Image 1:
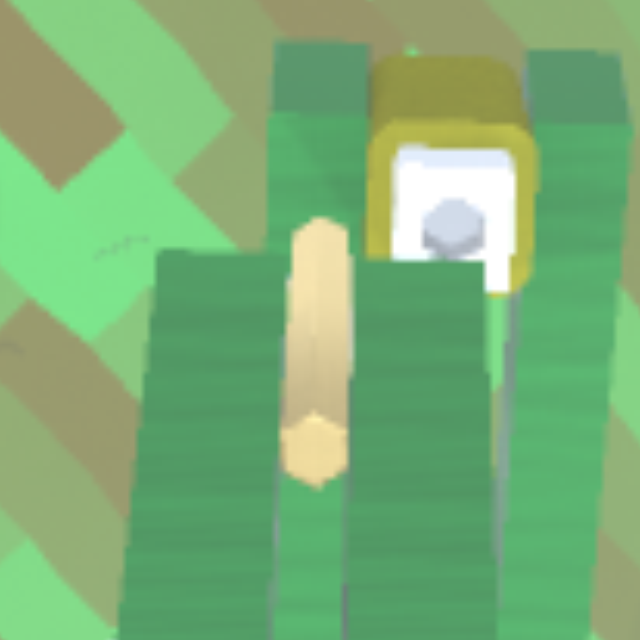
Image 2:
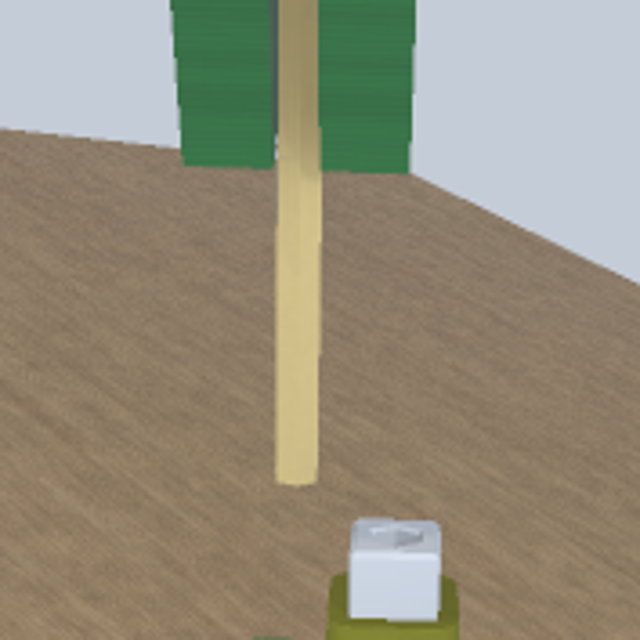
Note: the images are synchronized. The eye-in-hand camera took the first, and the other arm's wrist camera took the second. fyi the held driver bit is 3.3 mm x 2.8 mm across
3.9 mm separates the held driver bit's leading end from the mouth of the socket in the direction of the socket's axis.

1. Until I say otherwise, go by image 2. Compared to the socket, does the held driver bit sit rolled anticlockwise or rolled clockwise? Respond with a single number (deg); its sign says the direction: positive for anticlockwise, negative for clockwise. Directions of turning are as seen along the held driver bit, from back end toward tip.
5
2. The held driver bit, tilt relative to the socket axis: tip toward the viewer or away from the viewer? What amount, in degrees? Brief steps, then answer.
If it were straight, the held driver bit would be seen about 70° from end-on
It's seen about 70° from end-on
Its back end leans 70 - 70 = 0°
Answer: 0°
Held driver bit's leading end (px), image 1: (321, 244)
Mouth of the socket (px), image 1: (454, 231)
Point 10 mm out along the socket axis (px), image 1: (460, 280)
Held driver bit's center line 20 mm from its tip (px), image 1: (317, 355)
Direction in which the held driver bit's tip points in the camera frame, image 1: [0.00, -0.24, 0.97]
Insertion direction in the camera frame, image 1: [0.00, -0.24, 0.97]
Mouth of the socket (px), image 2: (395, 535)
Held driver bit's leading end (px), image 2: (296, 480)
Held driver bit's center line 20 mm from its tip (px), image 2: (299, 191)
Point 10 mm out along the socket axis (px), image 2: (400, 399)
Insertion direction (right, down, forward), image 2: [-0.03, 0.91, 0.41]
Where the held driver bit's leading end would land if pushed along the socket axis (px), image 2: (295, 531)
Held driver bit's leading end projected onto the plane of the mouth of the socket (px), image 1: (322, 226)
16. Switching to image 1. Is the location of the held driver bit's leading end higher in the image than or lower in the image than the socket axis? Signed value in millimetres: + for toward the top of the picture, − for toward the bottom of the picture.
0.3
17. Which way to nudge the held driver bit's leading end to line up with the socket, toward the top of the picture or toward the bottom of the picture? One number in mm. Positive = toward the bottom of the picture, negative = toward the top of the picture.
0.3
